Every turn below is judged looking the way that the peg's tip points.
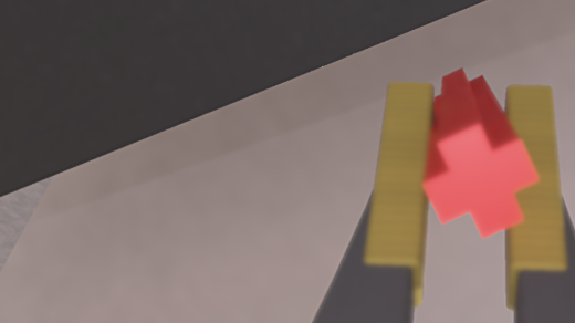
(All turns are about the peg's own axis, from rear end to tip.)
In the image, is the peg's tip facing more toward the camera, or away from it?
Away

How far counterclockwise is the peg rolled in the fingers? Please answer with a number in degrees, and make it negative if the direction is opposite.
26
